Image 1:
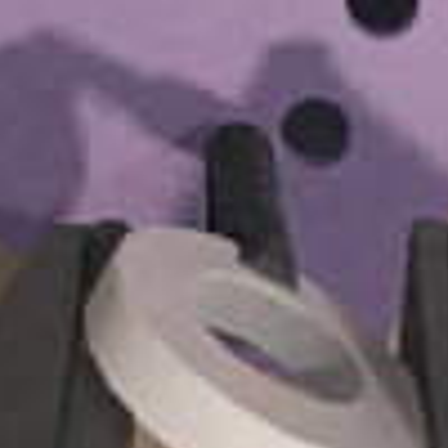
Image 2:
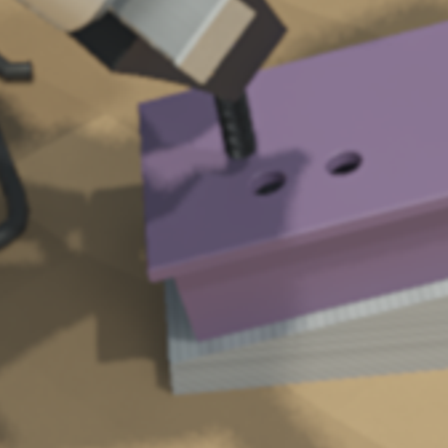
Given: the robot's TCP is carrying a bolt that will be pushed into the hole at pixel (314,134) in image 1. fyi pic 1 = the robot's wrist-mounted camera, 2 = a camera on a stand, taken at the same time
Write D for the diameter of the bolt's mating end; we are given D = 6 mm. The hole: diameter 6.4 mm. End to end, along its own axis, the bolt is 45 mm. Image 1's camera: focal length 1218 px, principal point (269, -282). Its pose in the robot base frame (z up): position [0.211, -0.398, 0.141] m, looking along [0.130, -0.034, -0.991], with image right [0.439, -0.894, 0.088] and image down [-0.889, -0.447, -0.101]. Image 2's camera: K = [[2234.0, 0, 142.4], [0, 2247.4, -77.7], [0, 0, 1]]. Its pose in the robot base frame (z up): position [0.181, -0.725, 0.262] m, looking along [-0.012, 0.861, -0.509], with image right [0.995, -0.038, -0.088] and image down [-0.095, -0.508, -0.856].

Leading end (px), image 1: (238, 153)
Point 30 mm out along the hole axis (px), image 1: (331, 326)
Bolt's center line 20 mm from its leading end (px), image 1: (249, 253)
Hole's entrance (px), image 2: (267, 182)
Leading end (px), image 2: (241, 149)
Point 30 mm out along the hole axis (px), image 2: (220, 40)
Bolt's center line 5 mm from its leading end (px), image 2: (236, 126)
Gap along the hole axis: 4 mm
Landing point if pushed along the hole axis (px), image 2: (246, 165)
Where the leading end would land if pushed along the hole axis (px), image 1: (239, 136)
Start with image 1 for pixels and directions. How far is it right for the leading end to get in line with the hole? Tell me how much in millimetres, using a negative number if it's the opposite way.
7
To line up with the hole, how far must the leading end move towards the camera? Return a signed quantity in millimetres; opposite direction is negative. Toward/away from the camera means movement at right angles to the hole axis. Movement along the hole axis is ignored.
0
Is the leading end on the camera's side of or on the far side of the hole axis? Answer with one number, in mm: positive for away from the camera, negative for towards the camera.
0
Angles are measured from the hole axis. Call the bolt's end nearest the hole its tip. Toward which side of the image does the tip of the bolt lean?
Left
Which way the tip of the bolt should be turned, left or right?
It should be turned to the right.
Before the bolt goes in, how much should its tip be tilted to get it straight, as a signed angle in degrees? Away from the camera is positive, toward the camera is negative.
-5°
